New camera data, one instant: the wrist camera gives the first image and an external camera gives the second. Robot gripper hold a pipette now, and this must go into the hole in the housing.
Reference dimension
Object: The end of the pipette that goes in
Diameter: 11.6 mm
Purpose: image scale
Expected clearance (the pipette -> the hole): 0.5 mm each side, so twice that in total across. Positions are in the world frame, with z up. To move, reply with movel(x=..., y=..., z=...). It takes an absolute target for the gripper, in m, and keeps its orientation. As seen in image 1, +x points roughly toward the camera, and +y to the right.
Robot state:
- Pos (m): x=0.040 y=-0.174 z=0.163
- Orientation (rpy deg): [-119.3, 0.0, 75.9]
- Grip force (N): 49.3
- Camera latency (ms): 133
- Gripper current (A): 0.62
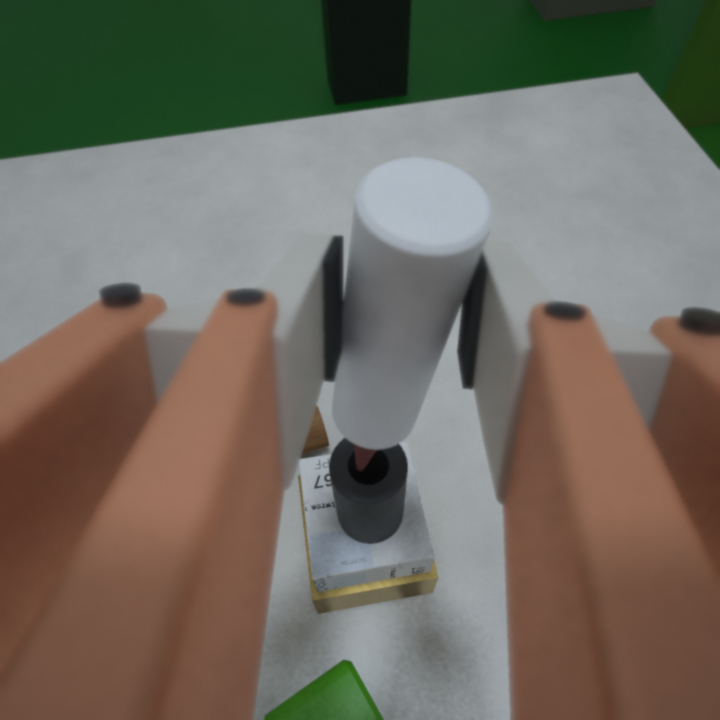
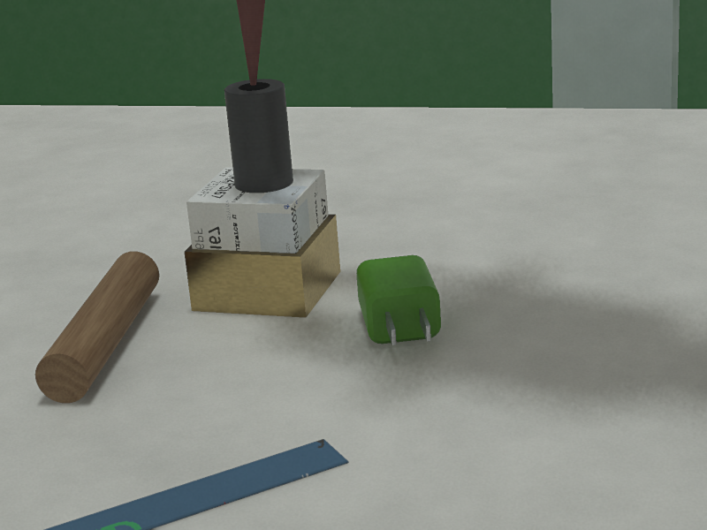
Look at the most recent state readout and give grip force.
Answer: 49.3 N
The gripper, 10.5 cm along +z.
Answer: movel(x=0.040, y=-0.174, z=0.268)
